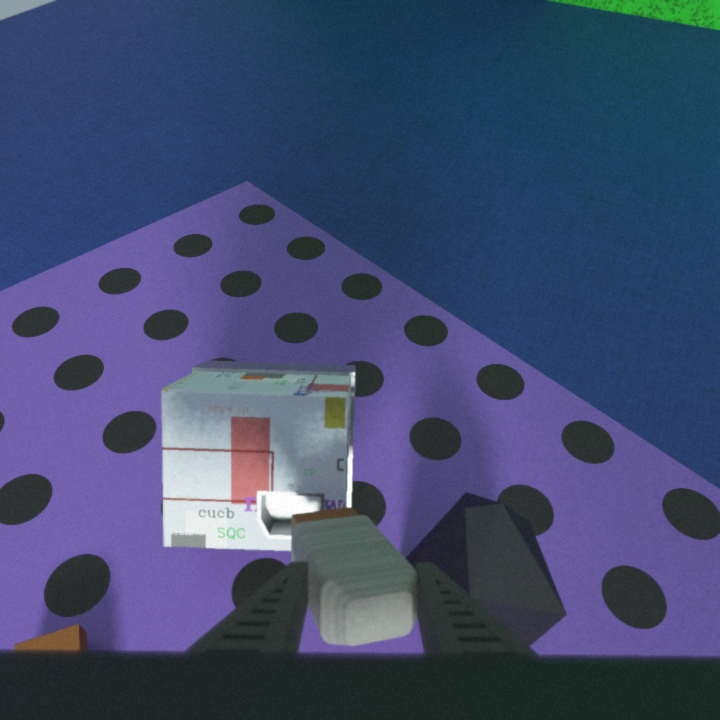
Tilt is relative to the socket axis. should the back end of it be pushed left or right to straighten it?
left
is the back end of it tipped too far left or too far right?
right
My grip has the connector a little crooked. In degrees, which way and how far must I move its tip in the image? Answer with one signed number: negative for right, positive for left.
-17.9°
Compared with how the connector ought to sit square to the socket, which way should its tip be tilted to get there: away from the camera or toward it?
Toward it
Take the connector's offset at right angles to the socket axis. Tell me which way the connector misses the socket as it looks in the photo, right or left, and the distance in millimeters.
Right, 10.5 millimeters
